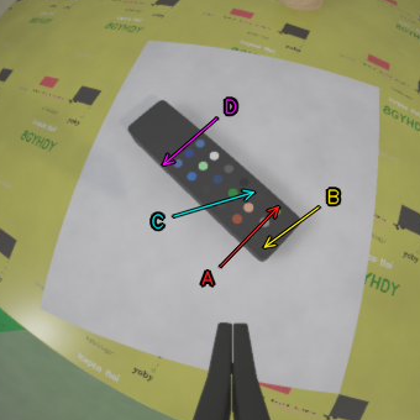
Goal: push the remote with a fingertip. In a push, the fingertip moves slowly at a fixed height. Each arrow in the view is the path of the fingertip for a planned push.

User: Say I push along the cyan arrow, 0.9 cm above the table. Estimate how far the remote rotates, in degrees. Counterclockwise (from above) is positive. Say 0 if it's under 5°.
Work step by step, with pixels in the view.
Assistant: The push goes from (173, 216) to (253, 192).
In the view, it goes mostly right.
The center of mass is at (207, 173).
The push's line passes below the center of mass.
Pushing right, below the center of mass, turns it counterclockwise.
Answer: 28
